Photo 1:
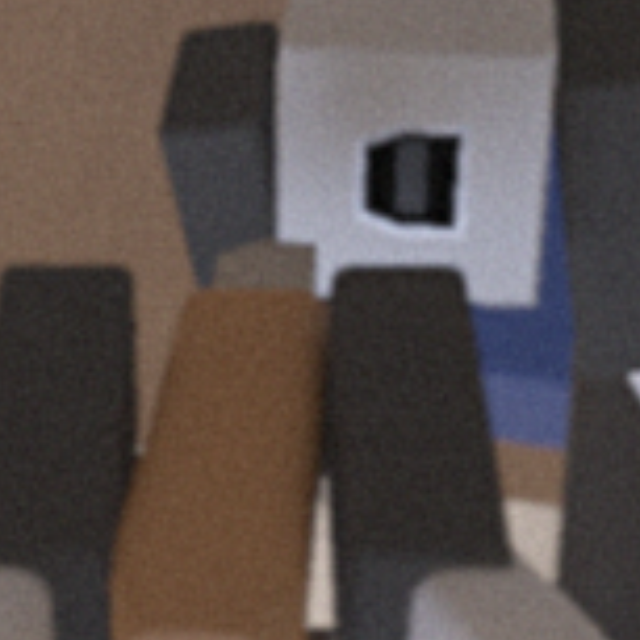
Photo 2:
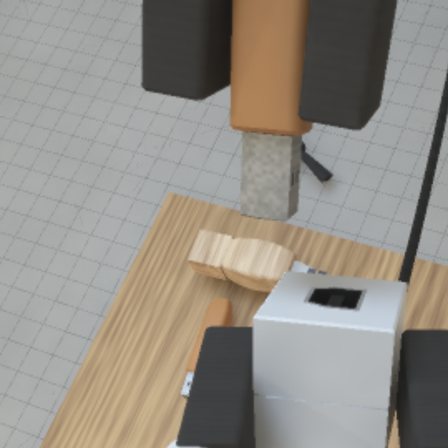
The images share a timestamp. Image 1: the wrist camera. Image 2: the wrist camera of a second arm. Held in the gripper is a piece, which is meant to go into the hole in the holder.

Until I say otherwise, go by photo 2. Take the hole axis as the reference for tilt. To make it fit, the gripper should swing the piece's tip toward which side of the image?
Right
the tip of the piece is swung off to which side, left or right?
left
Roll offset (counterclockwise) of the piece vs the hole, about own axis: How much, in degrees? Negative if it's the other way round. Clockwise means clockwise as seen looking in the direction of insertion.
1
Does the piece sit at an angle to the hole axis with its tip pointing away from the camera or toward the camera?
Toward
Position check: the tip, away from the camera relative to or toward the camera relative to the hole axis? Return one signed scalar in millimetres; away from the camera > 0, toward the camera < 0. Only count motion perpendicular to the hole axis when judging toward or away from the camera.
-1.1
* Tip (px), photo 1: (268, 289)
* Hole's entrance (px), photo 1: (410, 180)
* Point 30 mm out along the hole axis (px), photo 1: (394, 376)
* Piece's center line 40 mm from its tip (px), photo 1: (217, 569)
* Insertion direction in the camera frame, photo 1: [0.11, -0.56, 0.82]
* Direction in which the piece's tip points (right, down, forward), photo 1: [0.09, -0.49, 0.87]
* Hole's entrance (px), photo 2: (335, 297)
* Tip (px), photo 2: (268, 214)
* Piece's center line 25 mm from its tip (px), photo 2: (276, 30)
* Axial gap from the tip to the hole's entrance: 13.1 mm
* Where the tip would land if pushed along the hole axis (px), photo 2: (268, 298)
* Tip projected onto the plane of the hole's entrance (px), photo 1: (284, 210)
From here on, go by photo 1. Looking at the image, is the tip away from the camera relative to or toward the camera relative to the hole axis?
Away
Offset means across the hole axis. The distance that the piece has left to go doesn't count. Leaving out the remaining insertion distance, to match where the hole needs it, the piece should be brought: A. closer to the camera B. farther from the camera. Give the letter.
A
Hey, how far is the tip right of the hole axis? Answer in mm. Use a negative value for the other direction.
-9.7
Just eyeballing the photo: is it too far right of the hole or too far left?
It's too far left.
